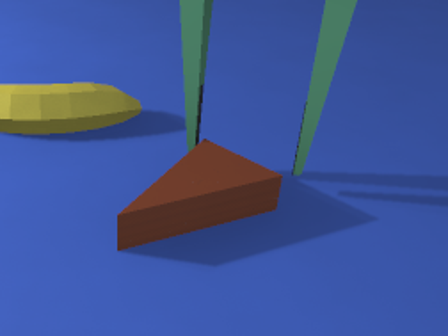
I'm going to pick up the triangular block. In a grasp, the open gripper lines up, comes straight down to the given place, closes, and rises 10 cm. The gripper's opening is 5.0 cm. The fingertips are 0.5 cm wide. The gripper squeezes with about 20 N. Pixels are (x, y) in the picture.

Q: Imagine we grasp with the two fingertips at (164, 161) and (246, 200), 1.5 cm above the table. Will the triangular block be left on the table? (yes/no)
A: no
